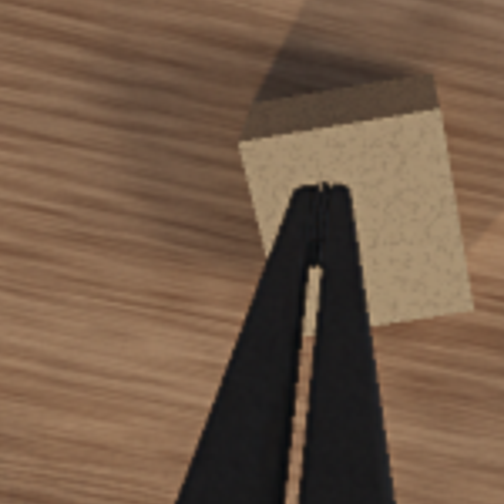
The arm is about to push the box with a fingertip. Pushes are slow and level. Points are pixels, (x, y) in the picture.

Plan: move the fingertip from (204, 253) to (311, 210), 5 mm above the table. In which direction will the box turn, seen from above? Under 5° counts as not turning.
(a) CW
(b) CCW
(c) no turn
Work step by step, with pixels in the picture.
In the picture, it goes mostly right.
The center of mass is at (360, 204). Projected to the push's height, it's at (360, 191).
The push's line passes through the center of mass.
Pushing right, through the center of mass, slides it with almost no turn.
Answer: c
